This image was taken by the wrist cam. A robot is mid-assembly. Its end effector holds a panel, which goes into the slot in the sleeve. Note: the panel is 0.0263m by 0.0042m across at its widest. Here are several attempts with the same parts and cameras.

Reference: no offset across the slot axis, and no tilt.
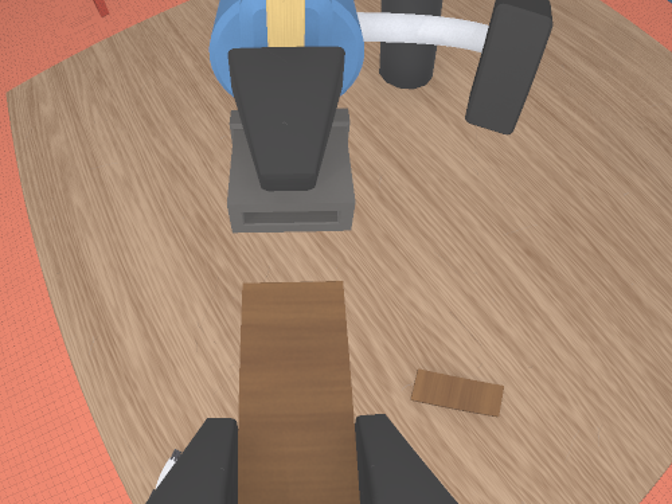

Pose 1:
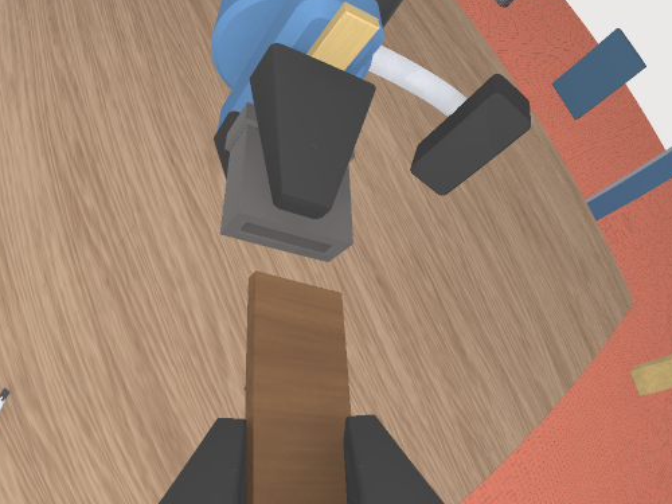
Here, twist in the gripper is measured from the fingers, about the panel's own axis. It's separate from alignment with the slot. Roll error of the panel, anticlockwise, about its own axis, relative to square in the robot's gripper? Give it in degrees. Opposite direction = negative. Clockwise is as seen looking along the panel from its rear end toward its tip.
-31
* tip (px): [296, 285]
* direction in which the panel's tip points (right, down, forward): [-0.03, -0.76, 0.65]

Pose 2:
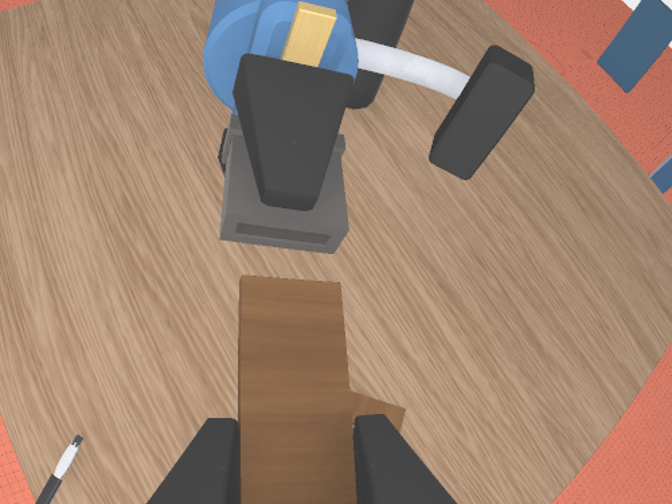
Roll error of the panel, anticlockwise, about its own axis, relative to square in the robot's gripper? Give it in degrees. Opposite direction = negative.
-15
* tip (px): [290, 281]
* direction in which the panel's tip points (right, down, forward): [-0.04, -0.79, 0.61]
